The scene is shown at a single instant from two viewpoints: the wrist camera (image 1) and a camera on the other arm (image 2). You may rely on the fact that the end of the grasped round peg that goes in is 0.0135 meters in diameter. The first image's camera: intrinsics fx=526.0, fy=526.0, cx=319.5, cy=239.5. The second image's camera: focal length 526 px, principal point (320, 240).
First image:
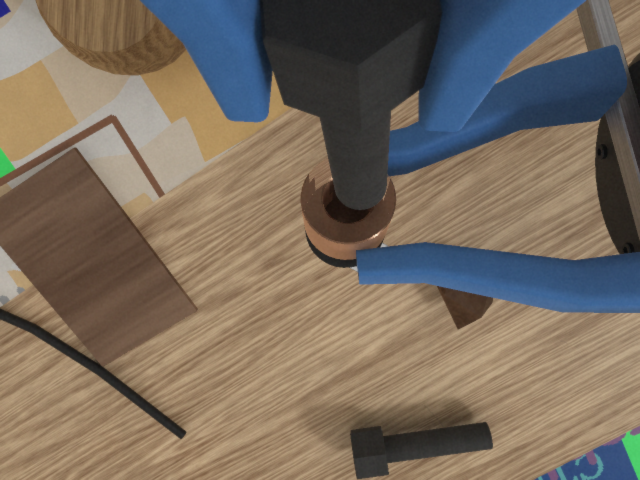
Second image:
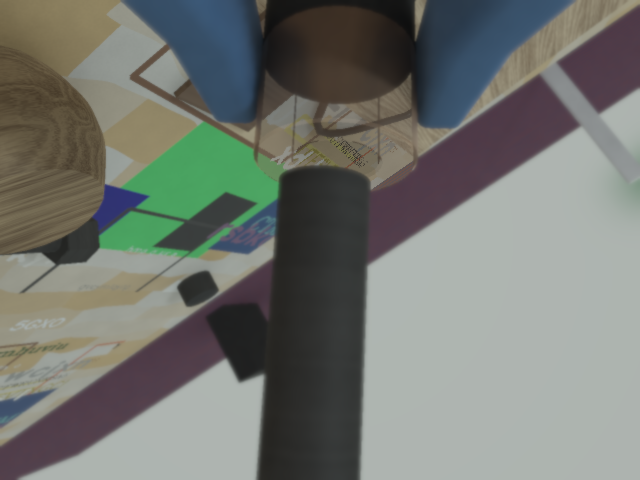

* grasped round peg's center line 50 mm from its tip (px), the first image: (352, 76)
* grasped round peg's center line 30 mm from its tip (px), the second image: (313, 393)
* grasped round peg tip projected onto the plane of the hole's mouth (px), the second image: (325, 153)
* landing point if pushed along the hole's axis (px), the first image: (359, 191)
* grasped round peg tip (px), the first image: (360, 184)
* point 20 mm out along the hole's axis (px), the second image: (331, 288)

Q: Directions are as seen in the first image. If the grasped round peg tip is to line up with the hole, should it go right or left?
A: left

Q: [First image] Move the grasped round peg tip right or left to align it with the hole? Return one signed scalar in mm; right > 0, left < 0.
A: -2.7
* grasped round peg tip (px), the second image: (324, 182)
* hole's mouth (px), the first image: (348, 197)

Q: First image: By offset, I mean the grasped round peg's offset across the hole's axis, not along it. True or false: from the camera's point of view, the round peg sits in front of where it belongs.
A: False

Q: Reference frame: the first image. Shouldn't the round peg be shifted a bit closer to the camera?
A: Yes
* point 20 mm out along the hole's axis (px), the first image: (351, 168)
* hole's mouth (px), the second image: (335, 163)
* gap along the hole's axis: 4.7 mm

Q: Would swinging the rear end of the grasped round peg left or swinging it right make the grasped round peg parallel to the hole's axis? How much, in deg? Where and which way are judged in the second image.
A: right, 1.0°

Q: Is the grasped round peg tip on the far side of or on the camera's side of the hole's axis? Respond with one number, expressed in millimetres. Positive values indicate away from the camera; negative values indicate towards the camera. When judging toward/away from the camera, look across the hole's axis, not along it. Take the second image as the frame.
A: -3.1

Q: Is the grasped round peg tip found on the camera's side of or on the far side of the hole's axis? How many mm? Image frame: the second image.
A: camera's side, 3.1 mm
